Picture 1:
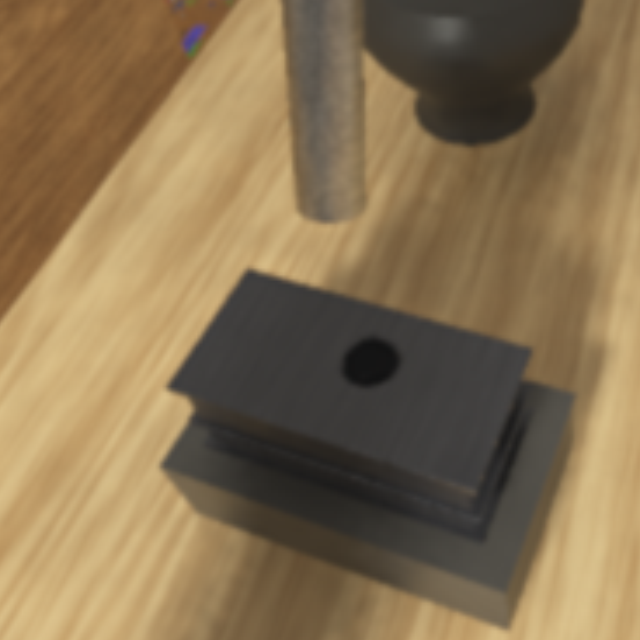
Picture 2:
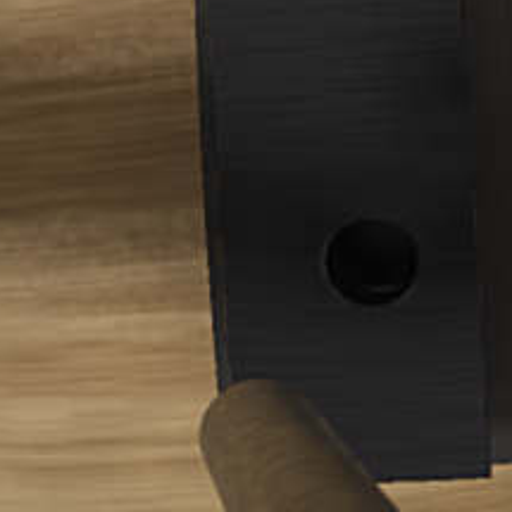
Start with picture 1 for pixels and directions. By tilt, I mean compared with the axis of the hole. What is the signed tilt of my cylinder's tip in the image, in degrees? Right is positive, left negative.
-12°

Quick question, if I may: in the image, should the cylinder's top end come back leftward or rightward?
It should come back 12° leftward.

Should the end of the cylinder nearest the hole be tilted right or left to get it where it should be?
right

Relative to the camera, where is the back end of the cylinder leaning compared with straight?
Away from the camera

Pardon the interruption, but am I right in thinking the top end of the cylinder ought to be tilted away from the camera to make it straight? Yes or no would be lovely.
No

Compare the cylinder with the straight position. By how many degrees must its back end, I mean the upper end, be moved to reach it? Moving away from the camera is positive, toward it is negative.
-15°

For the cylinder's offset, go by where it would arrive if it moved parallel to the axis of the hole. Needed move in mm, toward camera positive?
-12.1 mm

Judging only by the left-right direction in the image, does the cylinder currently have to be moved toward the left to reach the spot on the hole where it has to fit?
Yes

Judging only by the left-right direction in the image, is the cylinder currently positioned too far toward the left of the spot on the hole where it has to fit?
No

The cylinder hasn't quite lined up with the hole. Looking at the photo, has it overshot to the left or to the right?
It has overshot to the right.
